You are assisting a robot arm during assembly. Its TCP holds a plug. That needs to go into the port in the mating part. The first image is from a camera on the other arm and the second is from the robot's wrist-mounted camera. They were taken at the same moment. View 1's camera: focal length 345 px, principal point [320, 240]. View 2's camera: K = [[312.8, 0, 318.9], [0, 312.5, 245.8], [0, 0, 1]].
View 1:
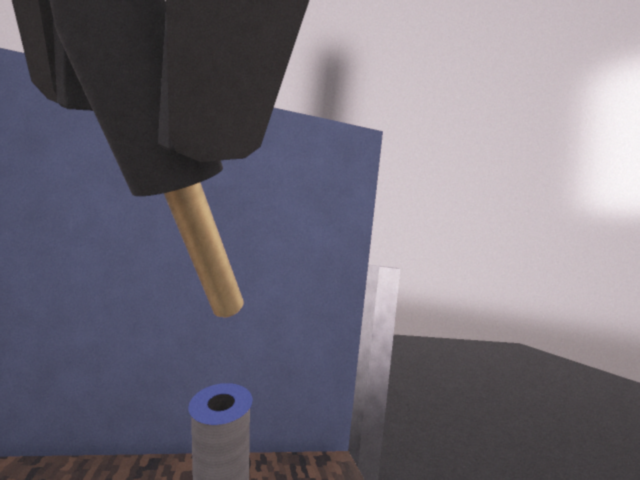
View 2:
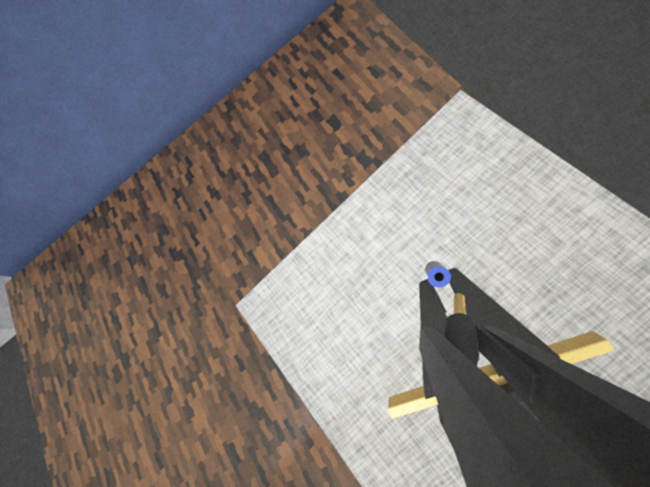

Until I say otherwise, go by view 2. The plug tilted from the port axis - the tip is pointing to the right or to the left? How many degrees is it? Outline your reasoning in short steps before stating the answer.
Tip at [458, 296]
30 mm back along its center line: [461, 348]
If it were straight, that would be at [476, 320]
The difference has a component of 12.9 px to the left
At about 3.62 px/mm, that's 12.9 / 3.62 = 3.6 mm
Its tail end leans asin(3.6 / 30) = 7° that way, so its tip points to the right
Final answer: 7 degrees right

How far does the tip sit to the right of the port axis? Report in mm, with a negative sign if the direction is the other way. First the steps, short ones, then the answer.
Tip at [458, 296], port at [439, 276]
Gap along the axis ≈ 18.7 mm
Pushed straight in, it lands at [451, 287]
Its miss has a component of 12.8 px to the right
Scale that way ≈ 2.39 px/mm
Offset = 12.8 / 2.39 = 5.4 mm
Final answer: 5.4

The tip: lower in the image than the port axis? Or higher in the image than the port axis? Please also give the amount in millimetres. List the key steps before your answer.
Tip at [458, 296], port at [439, 276]
Gap along the axis ≈ 18.7 mm
Pushed straight in, it lands at [451, 287]
Its miss has a component of 9.7 px toward the bottom of the picture
Scale that way ≈ 2.21 px/mm
Offset = 9.7 / 2.21 = 4.4 mm
Final answer: 4.4 mm lower

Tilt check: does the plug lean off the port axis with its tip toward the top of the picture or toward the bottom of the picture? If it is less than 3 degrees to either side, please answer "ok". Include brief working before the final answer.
Tip at [458, 296]
30 mm back along its center line: [461, 348]
If it were straight, that would be at [476, 320]
The difference has a component of 31.7 px toward the bottom of the picture
At about 3.23 px/mm, that's 31.7 / 3.23 = 9.8 mm
Its tail end leans asin(9.8 / 30) = 19° that way, so its tip points toward the top of the picture
Final answer: Up
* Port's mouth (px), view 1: [221, 402]
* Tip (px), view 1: [230, 310]
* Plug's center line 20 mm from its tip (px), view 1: [171, 161]
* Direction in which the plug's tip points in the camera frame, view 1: [0.19, 0.88, 0.44]
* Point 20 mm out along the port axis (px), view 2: [444, 285]
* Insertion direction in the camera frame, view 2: [0.26, -0.07, 0.96]
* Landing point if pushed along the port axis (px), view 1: [229, 432]
